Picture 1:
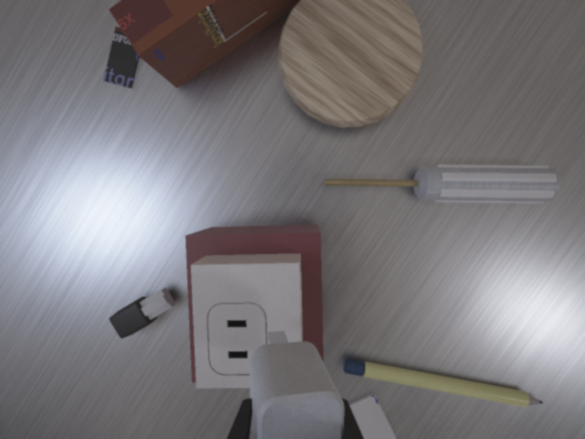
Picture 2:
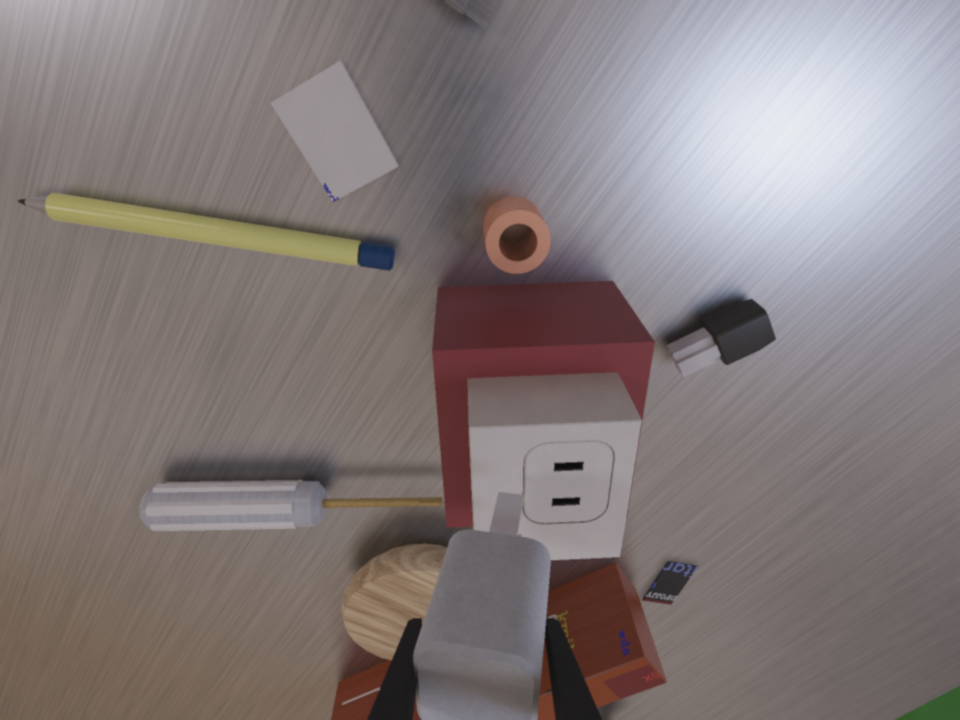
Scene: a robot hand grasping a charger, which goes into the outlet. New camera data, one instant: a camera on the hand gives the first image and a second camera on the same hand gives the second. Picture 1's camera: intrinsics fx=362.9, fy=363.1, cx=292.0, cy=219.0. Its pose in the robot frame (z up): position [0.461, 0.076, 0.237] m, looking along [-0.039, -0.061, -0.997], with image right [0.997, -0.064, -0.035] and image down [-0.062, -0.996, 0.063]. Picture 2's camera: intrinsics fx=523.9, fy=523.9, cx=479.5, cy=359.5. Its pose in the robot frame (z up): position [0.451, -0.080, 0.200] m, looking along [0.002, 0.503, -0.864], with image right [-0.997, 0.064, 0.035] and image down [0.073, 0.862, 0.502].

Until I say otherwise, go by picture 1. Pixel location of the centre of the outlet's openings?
(237, 339)
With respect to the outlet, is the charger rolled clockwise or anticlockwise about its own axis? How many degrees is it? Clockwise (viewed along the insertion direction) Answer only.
2° clockwise
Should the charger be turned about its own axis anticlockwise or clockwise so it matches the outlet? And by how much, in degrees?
2° anticlockwise
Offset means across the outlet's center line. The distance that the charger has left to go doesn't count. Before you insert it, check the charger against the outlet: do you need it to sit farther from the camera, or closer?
Farther
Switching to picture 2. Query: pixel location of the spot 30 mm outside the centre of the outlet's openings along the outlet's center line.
(591, 581)
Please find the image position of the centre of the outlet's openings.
(567, 484)
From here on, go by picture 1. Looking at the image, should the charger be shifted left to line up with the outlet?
Yes
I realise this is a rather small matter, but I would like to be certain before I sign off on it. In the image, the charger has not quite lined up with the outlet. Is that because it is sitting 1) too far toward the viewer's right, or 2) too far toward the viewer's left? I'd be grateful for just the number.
1
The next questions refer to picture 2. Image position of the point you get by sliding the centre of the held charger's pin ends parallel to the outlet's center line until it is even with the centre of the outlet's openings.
(507, 487)
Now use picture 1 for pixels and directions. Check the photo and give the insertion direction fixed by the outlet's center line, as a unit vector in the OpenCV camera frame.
[0.03, -0.06, 1.00]
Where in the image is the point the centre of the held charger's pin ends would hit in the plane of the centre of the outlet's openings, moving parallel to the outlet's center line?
(277, 338)
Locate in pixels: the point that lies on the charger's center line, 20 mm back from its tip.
(284, 379)
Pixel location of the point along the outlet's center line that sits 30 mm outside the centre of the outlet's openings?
(219, 376)
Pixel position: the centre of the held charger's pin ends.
(275, 348)
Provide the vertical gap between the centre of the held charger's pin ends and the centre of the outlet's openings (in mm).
9.7
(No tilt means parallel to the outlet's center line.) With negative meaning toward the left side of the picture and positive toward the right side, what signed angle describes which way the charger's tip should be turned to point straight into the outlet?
+13°
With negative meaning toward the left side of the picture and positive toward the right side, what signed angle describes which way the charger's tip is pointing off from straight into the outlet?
-13°
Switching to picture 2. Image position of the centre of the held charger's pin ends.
(510, 514)
